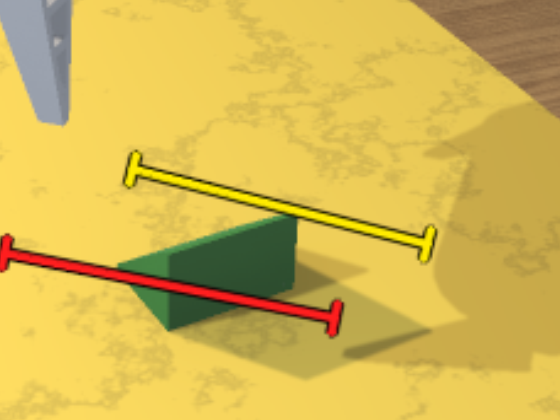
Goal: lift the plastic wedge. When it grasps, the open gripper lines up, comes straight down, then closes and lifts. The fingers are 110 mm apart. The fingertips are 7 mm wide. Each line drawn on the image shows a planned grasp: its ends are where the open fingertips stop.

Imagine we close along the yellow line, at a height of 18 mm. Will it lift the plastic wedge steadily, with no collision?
No.
